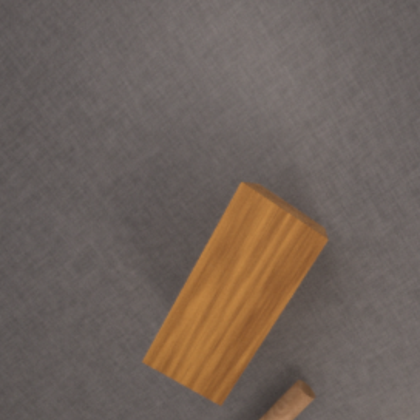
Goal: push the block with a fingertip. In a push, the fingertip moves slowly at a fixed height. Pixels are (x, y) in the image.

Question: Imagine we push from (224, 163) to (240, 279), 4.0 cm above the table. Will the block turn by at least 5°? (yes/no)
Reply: yes
